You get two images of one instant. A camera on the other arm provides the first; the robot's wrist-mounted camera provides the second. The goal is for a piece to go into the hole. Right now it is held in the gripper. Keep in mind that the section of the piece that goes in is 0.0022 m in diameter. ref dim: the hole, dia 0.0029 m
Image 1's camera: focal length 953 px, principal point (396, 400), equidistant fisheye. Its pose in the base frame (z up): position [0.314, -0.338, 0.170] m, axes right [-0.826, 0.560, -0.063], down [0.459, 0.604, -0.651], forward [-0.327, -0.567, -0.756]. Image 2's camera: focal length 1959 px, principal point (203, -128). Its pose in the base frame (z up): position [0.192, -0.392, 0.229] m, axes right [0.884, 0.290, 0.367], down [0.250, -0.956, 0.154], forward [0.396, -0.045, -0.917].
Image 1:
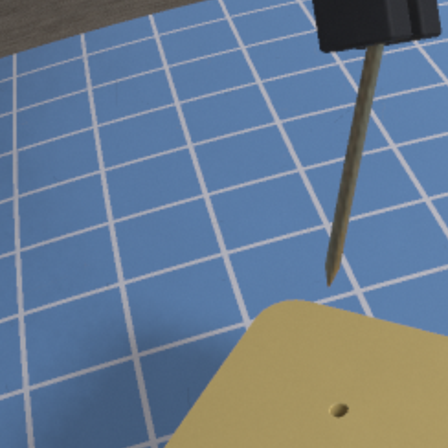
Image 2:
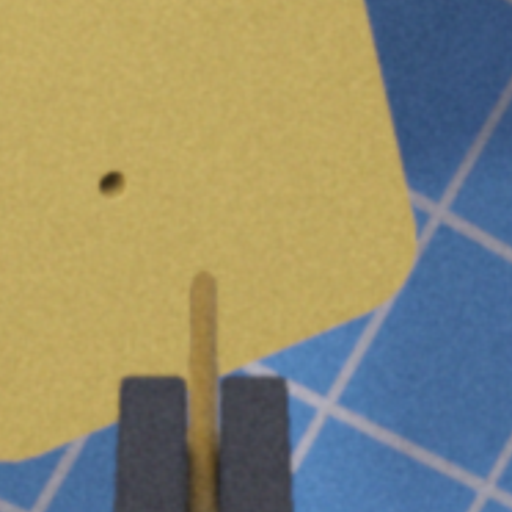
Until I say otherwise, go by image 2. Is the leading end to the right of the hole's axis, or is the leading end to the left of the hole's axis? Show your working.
Leading end at (203, 271), hole at (113, 185)
Gap along the axis ≈ 27.7 mm
Pushed straight in, it lands at (103, 177)
Its miss has a component of 10.7 px to the left
Scale that way ≈ 9.45 px/mm
Offset = 10.7 / 9.45 = 1.1 mm
So: Left

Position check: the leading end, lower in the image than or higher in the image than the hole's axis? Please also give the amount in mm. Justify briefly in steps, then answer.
Leading end at (203, 271), hole at (113, 185)
Gap along the axis ≈ 27.7 mm
Pushed straight in, it lands at (103, 177)
Its miss has a component of 9.4 px toward the top of the picture
Scale that way ≈ 9.55 px/mm
Offset = 9.4 / 9.55 = 1.0 mm
So: Higher, 1.0 mm

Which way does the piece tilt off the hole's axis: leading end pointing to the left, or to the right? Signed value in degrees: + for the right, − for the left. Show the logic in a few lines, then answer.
Leading end at (203, 271)
30 mm back along its center line: (203, 406)
If it were straight, that would be at (352, 410)
The difference has a component of 139.6 px to the left
At about 12.69 px/mm, that's 139.6 / 12.69 = 11.0 mm
Its back end leans asin(11.0 / 30) = 22° that way, so its leading end points to the right
So: 22
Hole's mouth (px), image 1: (338, 409)
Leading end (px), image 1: (328, 286)
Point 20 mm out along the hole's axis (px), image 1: (324, 325)
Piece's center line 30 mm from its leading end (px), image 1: (366, 92)
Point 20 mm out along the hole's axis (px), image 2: (184, 251)
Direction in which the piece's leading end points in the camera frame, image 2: [0.00, -0.13, 0.99]
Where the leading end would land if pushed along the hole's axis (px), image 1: (347, 408)
